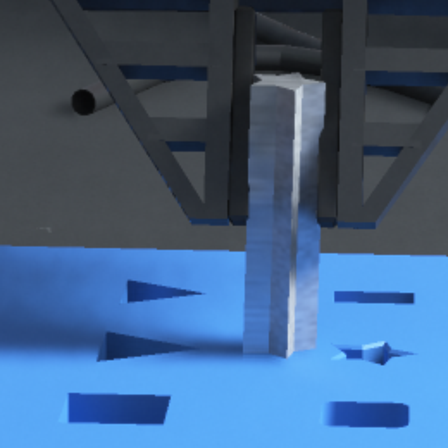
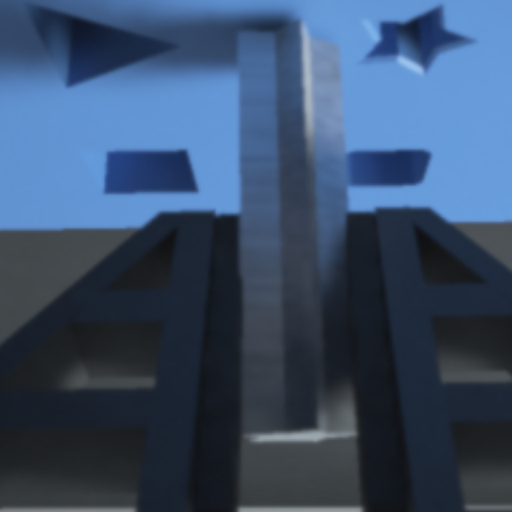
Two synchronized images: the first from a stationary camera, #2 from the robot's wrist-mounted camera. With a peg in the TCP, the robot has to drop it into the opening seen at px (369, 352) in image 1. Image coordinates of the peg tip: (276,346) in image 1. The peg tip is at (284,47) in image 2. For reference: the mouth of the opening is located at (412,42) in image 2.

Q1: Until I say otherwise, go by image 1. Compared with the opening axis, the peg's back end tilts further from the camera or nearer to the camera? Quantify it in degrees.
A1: 3° nearer
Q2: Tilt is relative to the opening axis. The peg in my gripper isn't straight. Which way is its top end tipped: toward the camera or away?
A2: Toward the camera.
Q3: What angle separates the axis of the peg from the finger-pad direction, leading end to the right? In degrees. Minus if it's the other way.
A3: -1
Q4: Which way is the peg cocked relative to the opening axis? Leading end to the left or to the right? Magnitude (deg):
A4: 1° left
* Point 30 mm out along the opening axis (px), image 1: (375,85)
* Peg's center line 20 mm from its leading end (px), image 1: (281,171)
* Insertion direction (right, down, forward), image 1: [-0.03, 0.98, 0.19]
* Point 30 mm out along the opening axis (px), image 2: (444,424)
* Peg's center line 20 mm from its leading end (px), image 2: (292,290)
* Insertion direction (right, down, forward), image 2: [-0.02, -0.92, 0.39]
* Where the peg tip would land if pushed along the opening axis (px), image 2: (284,43)
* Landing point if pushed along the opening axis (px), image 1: (276,350)
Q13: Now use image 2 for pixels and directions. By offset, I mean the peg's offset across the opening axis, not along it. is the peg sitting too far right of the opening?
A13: no
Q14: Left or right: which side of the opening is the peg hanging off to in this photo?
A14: left
